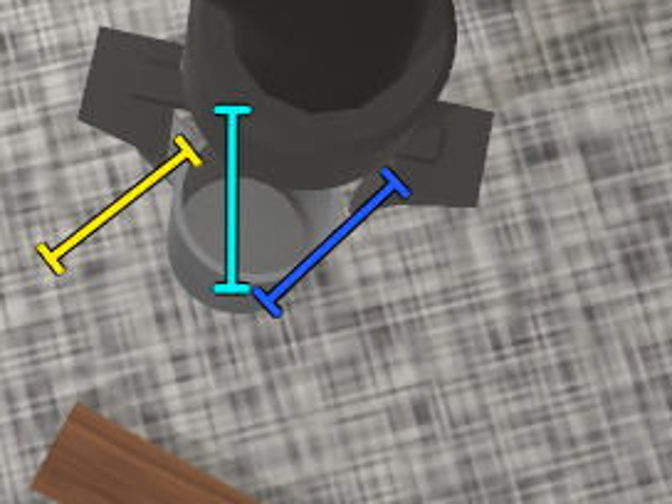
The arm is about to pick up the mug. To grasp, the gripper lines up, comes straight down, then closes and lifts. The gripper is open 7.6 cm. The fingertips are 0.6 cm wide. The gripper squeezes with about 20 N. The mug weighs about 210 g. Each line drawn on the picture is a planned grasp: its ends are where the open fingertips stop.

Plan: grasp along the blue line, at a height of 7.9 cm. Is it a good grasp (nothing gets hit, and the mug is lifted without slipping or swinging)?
No.
